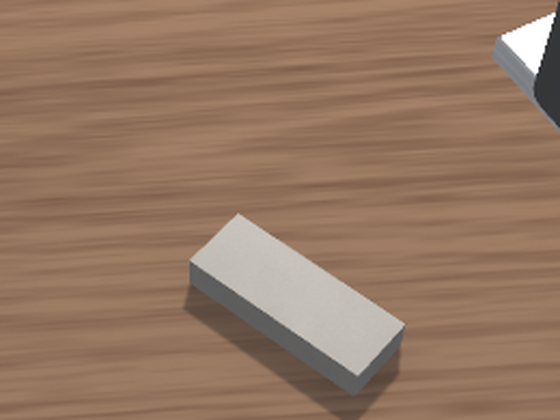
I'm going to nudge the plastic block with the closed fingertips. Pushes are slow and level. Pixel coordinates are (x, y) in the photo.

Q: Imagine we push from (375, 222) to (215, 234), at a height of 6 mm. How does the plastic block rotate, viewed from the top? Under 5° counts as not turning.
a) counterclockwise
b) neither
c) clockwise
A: a
